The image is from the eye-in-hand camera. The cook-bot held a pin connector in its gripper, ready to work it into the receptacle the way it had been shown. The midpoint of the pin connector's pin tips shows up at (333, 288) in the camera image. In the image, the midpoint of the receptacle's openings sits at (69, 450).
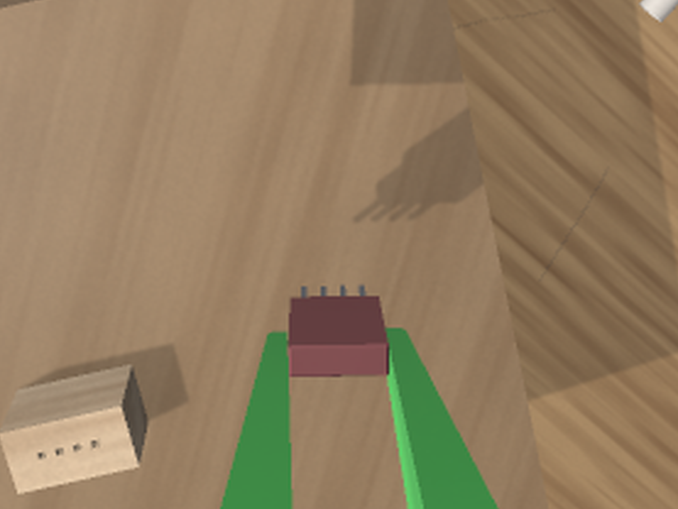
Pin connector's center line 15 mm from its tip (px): (336, 335)
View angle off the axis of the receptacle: 39.1°
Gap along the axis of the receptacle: 1.8 mm
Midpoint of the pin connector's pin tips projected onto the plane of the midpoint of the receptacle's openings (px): (332, 281)
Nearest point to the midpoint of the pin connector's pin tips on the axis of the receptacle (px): (66, 459)
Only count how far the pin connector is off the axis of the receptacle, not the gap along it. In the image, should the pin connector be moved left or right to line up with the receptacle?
Left
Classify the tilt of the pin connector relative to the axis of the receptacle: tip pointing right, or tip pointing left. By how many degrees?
2.9° right
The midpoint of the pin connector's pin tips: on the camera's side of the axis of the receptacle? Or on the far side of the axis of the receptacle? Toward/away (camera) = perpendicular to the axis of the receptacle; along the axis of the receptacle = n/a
Camera's side
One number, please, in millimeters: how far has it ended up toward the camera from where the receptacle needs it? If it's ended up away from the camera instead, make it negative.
+29.9 mm
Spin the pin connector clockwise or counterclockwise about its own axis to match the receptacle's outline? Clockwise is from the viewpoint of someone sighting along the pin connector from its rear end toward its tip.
Counterclockwise
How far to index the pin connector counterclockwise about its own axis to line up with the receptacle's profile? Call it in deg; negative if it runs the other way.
12.0
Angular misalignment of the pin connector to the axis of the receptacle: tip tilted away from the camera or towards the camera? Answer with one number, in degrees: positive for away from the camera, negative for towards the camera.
8.5
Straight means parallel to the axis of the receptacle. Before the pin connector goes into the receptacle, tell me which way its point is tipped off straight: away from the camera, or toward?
Away
